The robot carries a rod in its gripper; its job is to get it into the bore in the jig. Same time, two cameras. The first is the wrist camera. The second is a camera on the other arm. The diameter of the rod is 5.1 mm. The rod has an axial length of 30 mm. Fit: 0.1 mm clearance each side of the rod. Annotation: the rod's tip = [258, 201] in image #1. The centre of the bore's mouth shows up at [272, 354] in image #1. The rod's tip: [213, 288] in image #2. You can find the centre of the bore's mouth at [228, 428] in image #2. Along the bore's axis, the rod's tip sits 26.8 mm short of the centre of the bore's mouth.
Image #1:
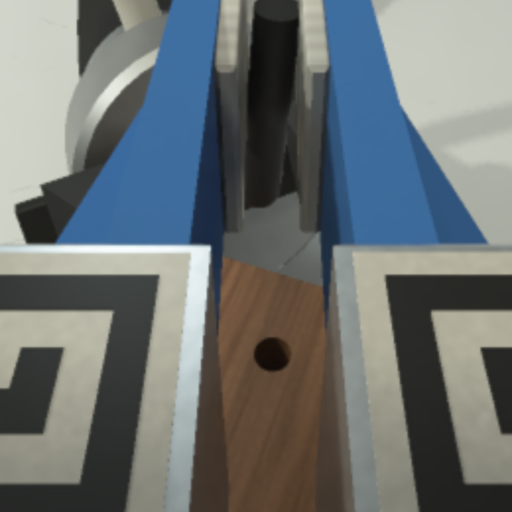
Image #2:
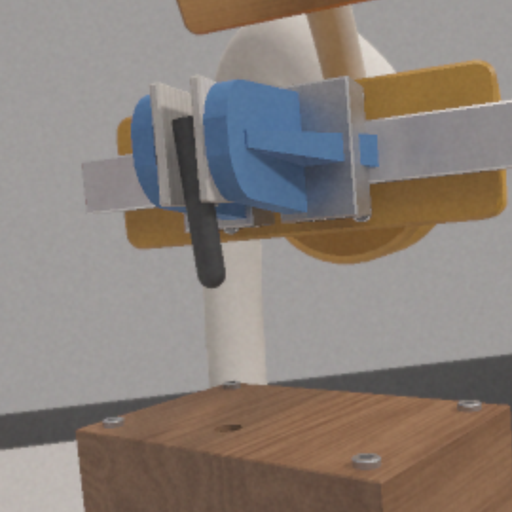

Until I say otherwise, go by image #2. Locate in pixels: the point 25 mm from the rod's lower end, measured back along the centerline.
[190, 146]
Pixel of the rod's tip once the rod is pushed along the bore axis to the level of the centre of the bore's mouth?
[227, 435]
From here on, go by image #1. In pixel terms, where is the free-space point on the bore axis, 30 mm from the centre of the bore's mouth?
[272, 215]
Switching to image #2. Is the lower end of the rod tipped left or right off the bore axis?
Right
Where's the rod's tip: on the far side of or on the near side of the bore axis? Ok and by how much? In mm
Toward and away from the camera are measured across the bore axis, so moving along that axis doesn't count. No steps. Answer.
Near side, 5.4 mm
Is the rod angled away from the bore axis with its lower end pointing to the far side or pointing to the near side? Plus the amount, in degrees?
Near side, 1°
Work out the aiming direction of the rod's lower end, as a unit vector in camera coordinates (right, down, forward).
[0.16, 0.98, 0.08]
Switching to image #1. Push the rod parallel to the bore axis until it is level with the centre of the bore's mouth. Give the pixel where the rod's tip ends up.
[260, 322]
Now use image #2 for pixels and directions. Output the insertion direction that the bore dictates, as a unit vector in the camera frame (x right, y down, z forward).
[0.09, 0.99, 0.11]
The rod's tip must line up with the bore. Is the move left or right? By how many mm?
Right, 0.3 mm
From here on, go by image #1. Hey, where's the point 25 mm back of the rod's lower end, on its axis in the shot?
[274, 44]
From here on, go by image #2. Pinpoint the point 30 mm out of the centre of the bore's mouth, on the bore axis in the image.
[213, 269]
